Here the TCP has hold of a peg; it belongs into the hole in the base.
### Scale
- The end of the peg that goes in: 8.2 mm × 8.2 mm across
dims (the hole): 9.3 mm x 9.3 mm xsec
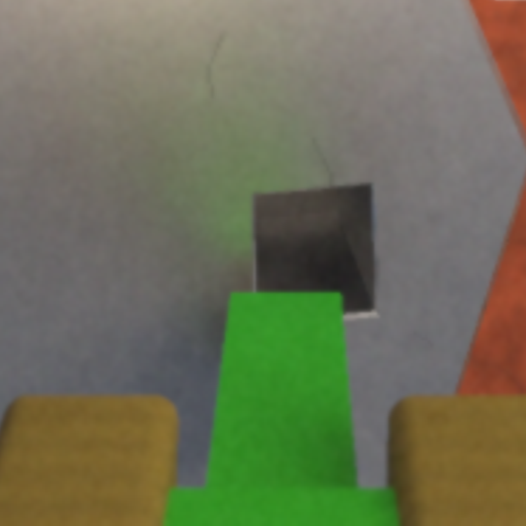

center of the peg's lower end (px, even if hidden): (284, 351)
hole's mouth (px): (315, 254)
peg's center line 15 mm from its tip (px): (282, 457)
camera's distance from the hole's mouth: 11.3 cm
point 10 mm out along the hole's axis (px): (336, 319)
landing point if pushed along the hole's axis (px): (278, 326)

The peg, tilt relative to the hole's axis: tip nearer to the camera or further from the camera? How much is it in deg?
6.9° further

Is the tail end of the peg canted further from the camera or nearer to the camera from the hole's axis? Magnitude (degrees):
6.9° nearer

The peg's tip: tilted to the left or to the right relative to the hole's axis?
right

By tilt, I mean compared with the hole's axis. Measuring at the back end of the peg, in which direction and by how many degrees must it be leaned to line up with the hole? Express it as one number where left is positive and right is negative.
-5.8°

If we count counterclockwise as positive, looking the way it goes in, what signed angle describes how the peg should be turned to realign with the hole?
2.7°

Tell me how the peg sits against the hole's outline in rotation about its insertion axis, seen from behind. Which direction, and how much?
Clockwise, 2.7 degrees

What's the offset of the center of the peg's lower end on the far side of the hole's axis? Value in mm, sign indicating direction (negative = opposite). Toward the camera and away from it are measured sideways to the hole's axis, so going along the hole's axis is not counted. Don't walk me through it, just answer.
4

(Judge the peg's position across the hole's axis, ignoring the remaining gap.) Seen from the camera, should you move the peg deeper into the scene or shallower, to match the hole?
Shallower

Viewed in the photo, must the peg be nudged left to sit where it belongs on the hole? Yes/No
No
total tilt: 9.0°
